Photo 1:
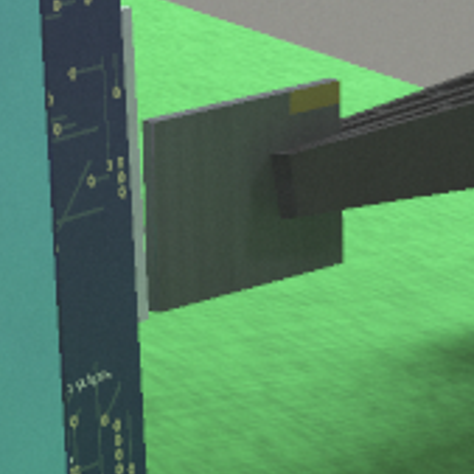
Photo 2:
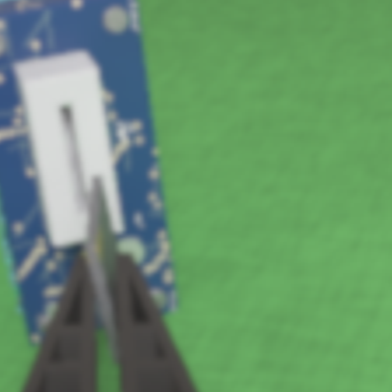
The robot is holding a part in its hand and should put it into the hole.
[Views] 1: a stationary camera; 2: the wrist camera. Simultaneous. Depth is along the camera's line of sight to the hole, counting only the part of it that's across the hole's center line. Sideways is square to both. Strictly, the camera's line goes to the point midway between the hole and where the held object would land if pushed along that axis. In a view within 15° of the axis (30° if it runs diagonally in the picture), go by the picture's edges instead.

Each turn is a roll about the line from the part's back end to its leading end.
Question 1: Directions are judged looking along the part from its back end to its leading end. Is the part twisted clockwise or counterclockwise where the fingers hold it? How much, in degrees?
Counterclockwise, 11 degrees
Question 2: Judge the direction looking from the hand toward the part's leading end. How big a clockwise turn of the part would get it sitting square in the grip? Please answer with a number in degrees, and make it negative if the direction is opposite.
+11
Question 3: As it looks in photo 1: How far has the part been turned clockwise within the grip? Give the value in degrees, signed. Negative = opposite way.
+11
